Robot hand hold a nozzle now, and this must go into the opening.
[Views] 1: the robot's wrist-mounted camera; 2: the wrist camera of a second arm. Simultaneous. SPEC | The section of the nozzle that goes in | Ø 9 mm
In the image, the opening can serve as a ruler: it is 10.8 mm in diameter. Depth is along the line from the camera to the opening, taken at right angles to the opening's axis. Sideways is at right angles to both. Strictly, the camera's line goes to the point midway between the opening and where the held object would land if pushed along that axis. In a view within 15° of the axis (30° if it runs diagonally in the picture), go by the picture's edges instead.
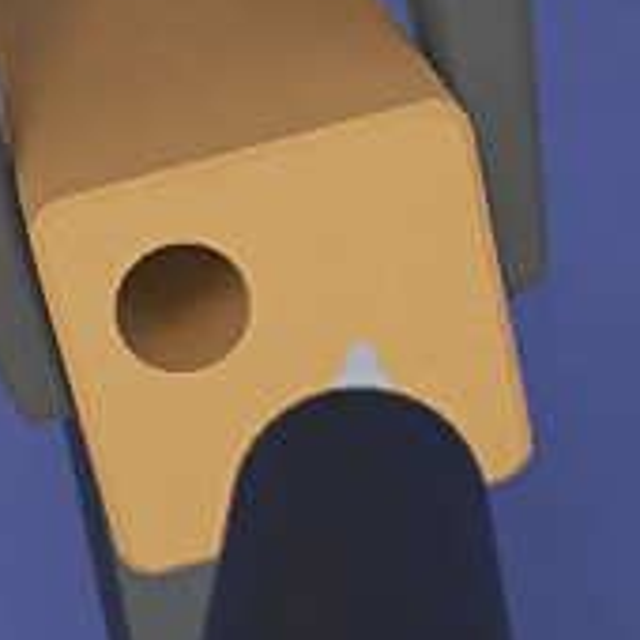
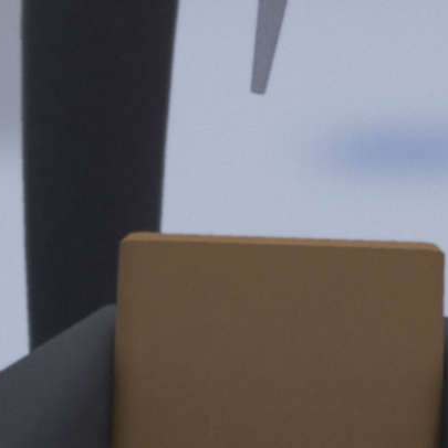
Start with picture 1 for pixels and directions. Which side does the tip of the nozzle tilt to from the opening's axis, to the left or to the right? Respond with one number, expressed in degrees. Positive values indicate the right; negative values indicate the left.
6
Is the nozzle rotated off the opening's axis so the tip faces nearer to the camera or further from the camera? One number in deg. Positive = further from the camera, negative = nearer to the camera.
14
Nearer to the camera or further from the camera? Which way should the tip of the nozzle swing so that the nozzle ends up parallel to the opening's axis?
nearer
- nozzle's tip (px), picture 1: (362, 354)
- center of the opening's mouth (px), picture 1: (182, 308)
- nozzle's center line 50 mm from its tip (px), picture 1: (359, 519)
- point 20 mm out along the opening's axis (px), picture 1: (217, 404)
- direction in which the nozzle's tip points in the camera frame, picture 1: [0.01, -0.32, 0.95]
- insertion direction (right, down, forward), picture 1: [-0.17, -0.48, 0.86]
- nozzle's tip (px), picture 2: (257, 92)
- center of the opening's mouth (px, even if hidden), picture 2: (346, 253)
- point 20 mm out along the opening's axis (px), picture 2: (351, 89)
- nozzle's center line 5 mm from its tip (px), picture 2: (264, 50)
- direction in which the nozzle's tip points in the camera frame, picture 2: [-0.17, 0.97, 0.15]
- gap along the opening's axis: 19 mm
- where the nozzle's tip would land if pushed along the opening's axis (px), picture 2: (251, 250)
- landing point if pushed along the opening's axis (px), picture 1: (318, 266)
